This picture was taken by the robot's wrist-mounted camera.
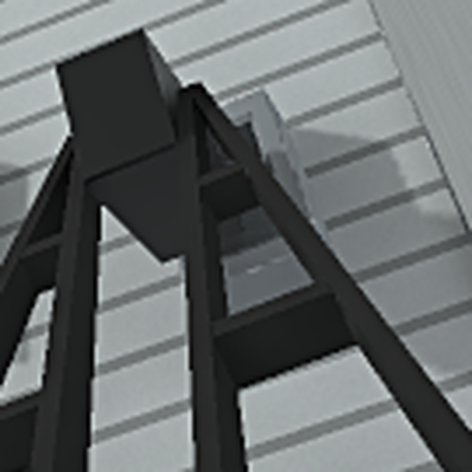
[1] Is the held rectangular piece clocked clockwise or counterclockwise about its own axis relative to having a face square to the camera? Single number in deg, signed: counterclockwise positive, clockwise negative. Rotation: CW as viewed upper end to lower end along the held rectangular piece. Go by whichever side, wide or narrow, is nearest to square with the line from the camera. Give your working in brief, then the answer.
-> Across its lower end, its midline runs from x=150, y=206 to x=224, y=177
Square to the camera, that would run from x=156, y=219 to x=217, y=164
So it's rolled about 22° clockwise
Answer: -22
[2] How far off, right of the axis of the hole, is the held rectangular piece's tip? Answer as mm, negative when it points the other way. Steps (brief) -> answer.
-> Lower end at x=187, y=192, hole at x=227, y=188
Gap along the axis ≈ 6.9 mm
Pushed straight in, it lands at x=201, y=208
Its miss has a component of 27.3 px left
Scale that way ≈ 6.64 px/mm
Offset = 27.3 / 6.64 = 4.1 mm
Answer: -4.1
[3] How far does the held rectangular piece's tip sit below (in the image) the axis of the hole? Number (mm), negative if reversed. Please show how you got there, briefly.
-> Lower end at x=187, y=192, hole at x=227, y=188
Gap along the axis ≈ 6.9 mm
Pushed straight in, it lands at x=201, y=208
Its miss has a component of 17.1 px down in the image
Scale that way ≈ 6.71 px/mm
Offset = 17.1 / 6.71 = 2.5 mm
Answer: 2.5
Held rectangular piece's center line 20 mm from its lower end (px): x=142, y=137
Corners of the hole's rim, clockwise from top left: x=170, y=151, x=248, y=118, x=288, y=227, x=204, y=261
